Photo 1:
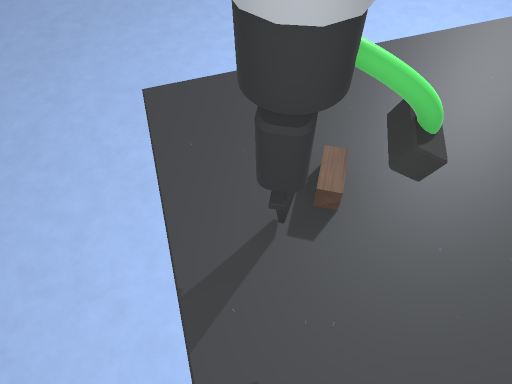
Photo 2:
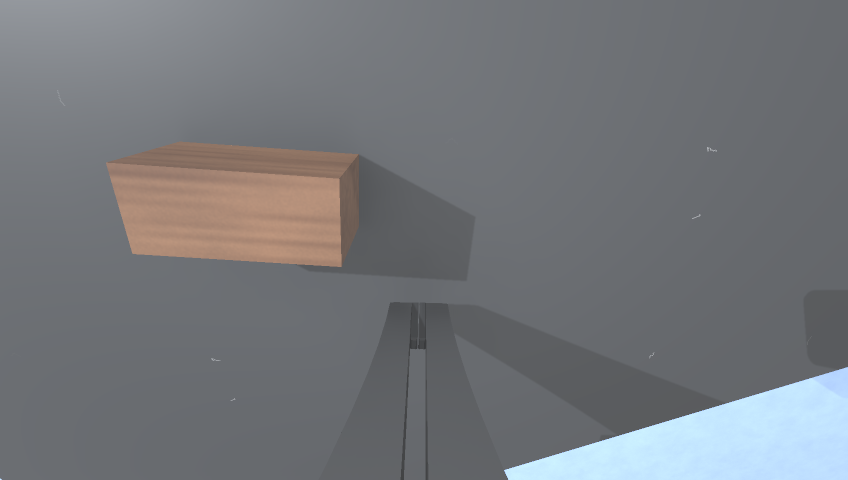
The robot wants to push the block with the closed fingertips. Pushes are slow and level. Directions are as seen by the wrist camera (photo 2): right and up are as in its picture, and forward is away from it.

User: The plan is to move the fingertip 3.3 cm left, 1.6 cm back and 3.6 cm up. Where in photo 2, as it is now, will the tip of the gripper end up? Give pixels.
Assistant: (300, 191)

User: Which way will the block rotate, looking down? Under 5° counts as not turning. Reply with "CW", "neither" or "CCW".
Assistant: CCW
